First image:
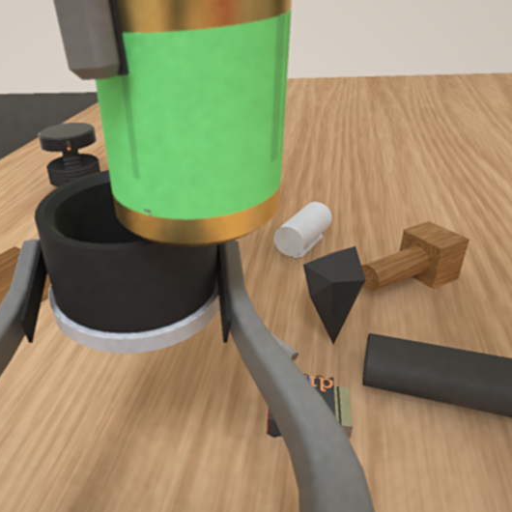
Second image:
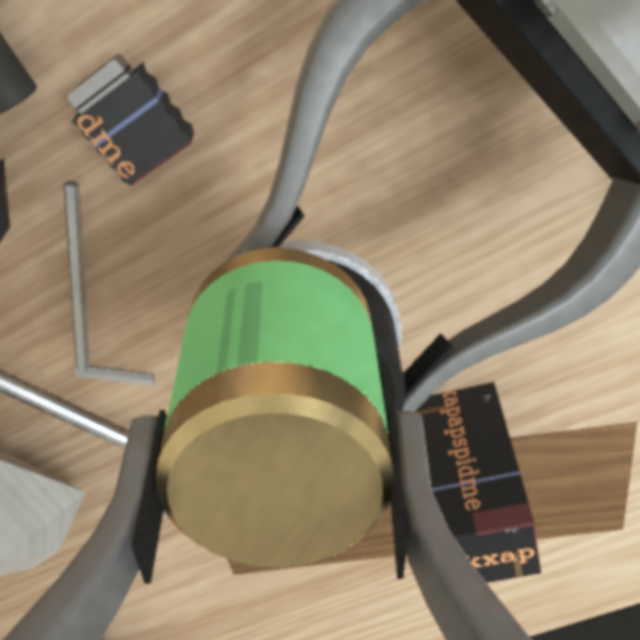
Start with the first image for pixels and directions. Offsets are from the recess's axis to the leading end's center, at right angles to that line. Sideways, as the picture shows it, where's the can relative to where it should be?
Too far right

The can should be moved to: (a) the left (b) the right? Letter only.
a

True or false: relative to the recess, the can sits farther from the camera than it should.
False

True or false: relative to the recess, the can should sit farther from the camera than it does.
True

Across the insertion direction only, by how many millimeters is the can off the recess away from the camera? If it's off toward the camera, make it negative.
-14.6 mm
